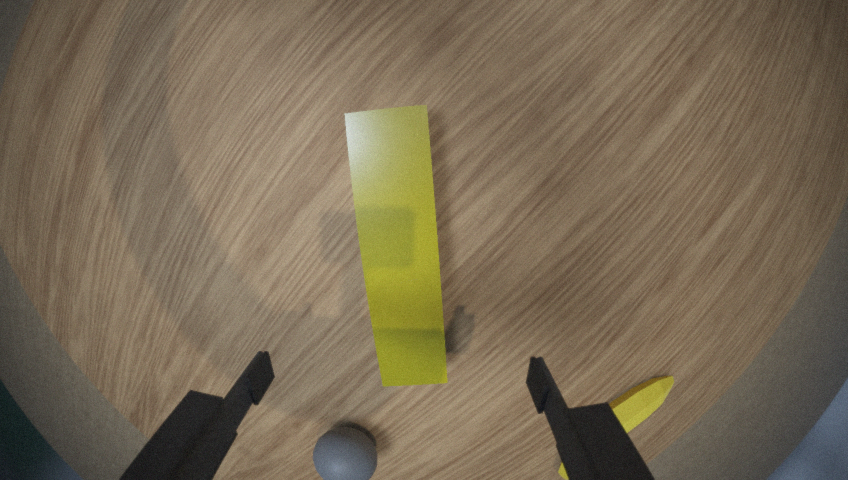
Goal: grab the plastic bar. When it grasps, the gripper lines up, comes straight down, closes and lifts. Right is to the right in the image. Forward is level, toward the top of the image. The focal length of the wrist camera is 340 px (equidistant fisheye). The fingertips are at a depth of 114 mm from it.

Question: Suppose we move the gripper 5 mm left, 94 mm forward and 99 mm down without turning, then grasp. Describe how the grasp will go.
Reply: It's held firmly, and lifts cleanly.
